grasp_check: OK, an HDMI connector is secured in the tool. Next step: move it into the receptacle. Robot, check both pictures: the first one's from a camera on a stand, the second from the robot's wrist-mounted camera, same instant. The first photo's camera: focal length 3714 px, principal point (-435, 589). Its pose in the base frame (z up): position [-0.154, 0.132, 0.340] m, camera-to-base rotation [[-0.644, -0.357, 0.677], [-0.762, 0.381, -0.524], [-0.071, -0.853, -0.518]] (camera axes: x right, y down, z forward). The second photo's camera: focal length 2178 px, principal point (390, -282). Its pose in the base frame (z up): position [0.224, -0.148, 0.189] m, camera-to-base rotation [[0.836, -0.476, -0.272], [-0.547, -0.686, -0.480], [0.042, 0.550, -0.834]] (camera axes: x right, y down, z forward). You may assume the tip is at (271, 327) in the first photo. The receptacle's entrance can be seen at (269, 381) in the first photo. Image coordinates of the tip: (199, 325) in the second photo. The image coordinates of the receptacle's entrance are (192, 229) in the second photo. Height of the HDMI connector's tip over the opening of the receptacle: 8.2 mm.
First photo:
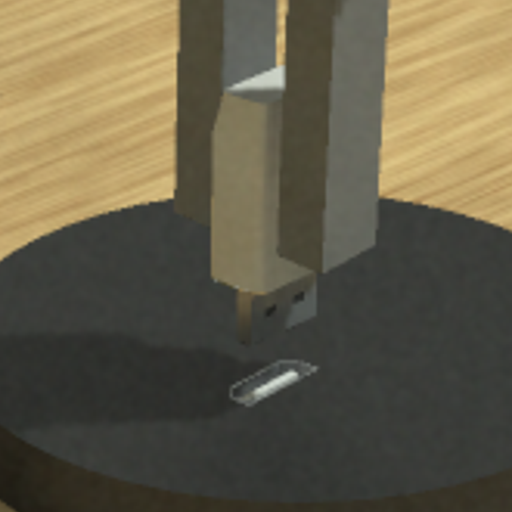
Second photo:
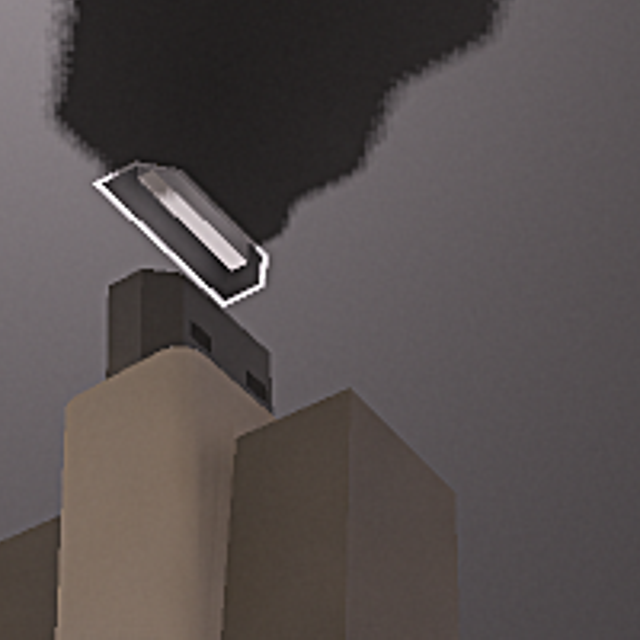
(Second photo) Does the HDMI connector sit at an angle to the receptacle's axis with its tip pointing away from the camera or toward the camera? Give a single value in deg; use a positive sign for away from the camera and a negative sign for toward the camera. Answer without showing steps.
0

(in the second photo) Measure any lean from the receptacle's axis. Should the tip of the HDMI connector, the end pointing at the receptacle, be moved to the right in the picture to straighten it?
Yes

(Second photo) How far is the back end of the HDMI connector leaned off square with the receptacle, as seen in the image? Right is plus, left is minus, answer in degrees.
3°

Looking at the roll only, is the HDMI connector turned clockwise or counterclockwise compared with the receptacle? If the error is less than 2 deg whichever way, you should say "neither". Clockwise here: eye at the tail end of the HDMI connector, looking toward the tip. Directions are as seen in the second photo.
neither

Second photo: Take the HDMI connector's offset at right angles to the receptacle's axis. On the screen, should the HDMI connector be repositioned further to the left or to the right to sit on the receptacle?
It should be repositioned further to the left.

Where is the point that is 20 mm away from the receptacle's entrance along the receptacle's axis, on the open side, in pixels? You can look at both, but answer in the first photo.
(272, 256)

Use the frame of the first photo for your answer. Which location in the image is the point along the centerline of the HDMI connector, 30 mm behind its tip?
(275, 132)

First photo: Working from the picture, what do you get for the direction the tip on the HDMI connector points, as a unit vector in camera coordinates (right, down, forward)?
[0.07, 0.88, 0.47]

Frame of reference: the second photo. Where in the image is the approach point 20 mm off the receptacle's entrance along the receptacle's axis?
(181, 470)

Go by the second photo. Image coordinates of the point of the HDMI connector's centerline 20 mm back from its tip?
(205, 591)

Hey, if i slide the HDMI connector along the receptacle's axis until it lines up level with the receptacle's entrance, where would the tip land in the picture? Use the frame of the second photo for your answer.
(203, 232)

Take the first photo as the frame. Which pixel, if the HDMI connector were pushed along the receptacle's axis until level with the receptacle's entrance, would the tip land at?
(270, 378)
